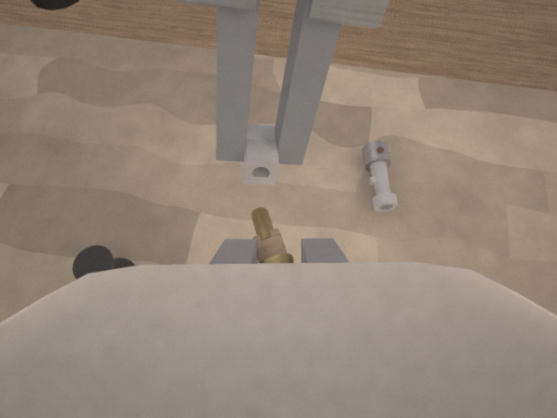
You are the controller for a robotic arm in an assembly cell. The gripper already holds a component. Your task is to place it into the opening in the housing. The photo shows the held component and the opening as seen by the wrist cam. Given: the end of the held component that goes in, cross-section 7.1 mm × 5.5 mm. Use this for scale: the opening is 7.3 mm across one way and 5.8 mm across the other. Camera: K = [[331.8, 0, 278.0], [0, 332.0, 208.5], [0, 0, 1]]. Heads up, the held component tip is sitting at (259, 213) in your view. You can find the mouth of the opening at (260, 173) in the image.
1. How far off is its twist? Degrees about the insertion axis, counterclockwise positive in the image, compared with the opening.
+23.7

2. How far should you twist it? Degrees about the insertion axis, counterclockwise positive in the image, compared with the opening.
-23.7
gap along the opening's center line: 14.3 mm
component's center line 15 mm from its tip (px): (268, 242)

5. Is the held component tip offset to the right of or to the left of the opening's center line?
left
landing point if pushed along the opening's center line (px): (258, 186)
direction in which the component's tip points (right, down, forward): [-0.26, -0.72, 0.64]

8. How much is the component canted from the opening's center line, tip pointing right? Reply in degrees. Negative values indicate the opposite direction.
-10.8

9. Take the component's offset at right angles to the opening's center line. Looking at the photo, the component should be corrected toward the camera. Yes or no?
Yes

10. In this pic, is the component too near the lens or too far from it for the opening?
Too far

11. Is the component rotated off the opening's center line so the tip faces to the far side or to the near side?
far side

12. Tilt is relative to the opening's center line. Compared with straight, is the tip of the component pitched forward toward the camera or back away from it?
The tip is pitched back away from the camera.
